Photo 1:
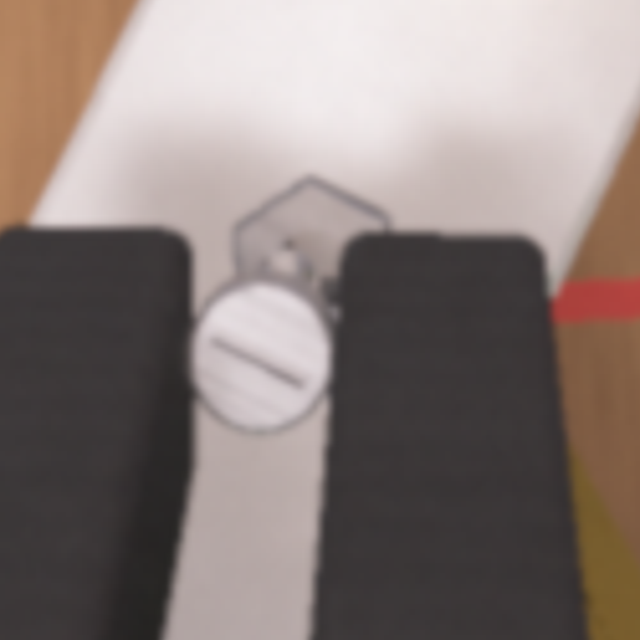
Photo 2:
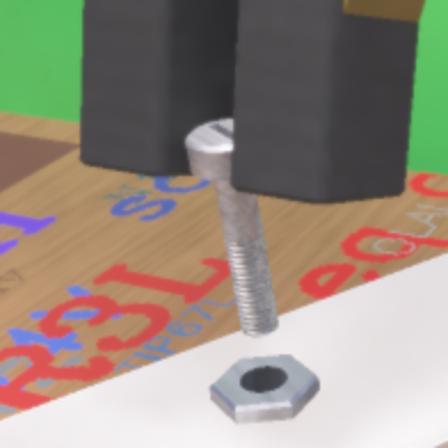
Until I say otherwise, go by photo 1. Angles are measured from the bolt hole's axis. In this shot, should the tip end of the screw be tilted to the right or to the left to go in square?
It should be tilted to the right.

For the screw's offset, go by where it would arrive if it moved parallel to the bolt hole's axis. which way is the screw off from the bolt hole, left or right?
left
